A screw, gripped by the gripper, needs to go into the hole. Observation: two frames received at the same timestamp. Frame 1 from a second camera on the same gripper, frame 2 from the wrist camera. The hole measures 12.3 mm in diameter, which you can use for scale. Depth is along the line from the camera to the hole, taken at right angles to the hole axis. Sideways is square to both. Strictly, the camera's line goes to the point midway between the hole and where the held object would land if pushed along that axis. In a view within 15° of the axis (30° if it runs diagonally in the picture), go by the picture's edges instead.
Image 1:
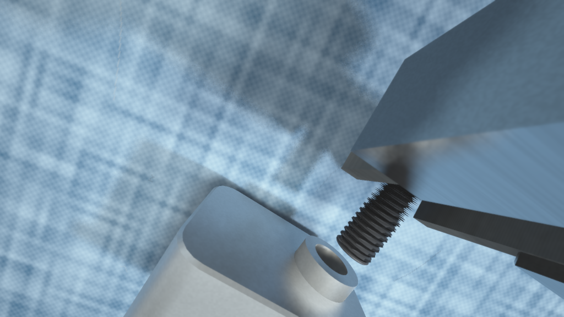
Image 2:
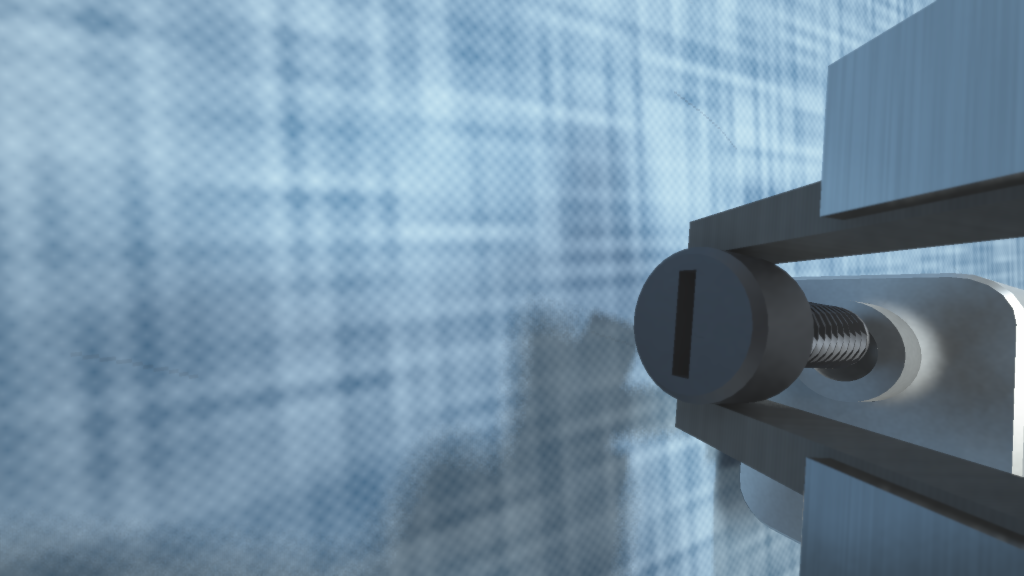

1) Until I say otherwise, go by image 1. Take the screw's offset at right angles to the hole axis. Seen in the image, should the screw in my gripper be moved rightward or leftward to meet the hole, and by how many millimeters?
Leftward, 3.0 mm

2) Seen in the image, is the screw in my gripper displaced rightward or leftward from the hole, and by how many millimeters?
Rightward, 3.0 mm
